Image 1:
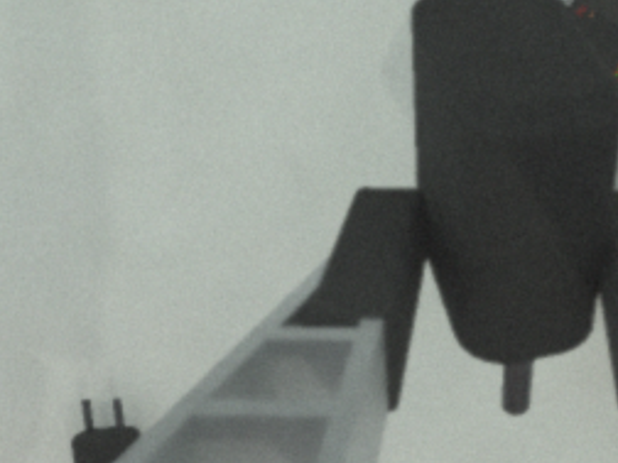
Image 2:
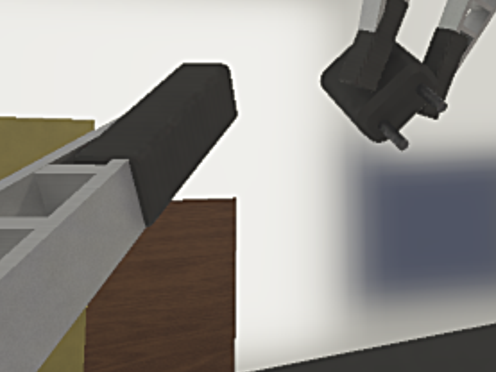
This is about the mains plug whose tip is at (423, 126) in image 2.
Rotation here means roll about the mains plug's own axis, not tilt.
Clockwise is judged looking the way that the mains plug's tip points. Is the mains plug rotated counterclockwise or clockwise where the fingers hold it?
Counterclockwise
